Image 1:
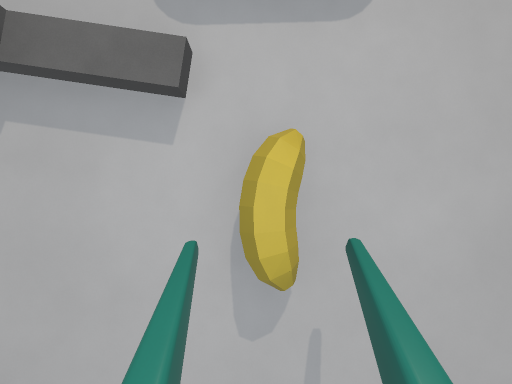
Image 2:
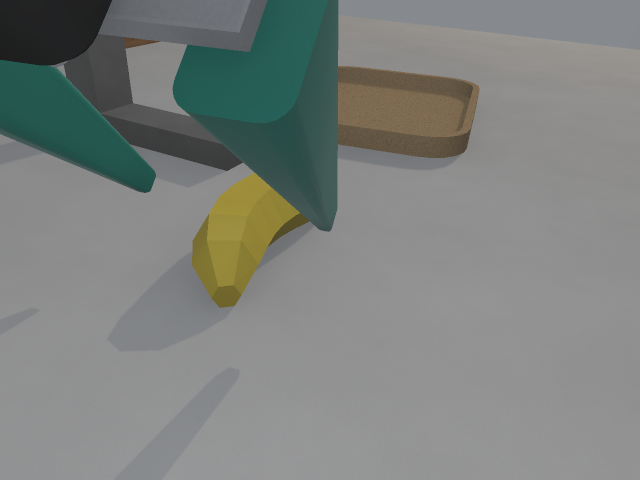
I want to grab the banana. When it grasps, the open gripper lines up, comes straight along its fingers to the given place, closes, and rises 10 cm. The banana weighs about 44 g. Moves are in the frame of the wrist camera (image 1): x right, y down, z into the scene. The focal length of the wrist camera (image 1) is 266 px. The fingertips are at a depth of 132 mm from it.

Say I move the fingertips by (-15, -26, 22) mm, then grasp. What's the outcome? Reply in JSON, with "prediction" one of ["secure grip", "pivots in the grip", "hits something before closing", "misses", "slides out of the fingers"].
{"prediction": "secure grip"}

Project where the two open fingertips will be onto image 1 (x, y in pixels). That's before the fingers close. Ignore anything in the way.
(179, 192) and (307, 190)
